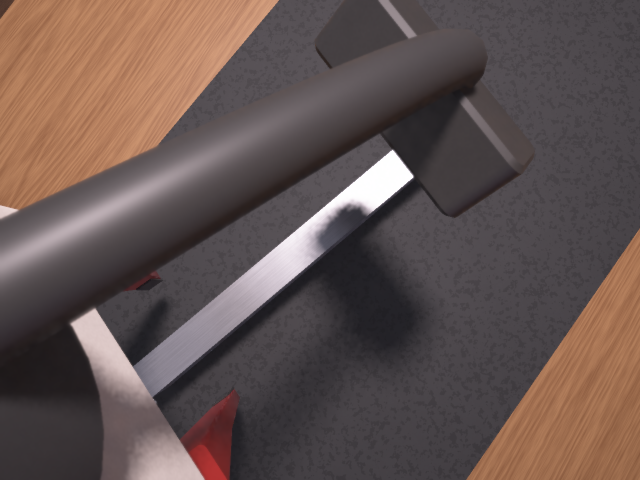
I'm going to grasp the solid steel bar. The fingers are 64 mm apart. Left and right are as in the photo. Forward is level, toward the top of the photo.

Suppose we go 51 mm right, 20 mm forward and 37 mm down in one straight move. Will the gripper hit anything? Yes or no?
Yes
